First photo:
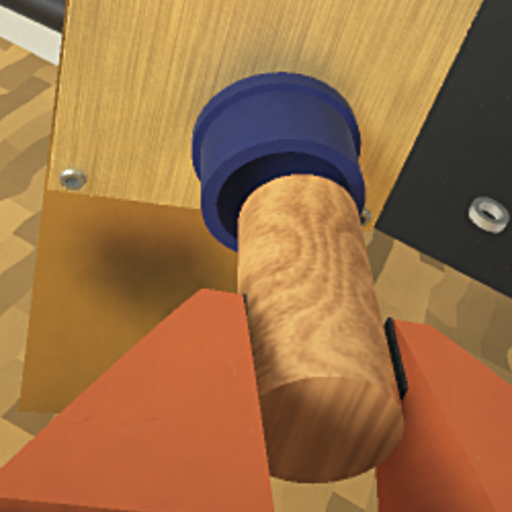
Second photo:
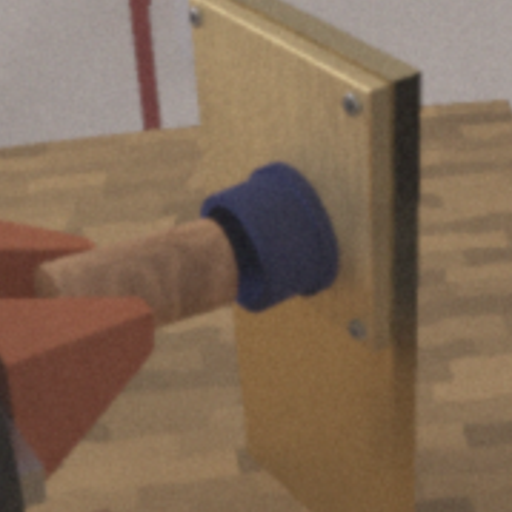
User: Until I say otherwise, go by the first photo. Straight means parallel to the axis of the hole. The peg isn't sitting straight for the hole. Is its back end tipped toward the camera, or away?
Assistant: Toward

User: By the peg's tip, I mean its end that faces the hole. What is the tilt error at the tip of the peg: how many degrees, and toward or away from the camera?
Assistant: 6° away from the camera

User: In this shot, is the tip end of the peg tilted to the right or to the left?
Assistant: It's tilted to the right.

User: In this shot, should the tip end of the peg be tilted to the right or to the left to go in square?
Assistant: It should be tilted to the left.

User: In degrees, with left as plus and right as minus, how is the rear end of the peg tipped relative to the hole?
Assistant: +2°

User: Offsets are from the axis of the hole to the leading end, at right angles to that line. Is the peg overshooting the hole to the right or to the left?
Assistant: right

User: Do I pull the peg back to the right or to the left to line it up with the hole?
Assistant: left
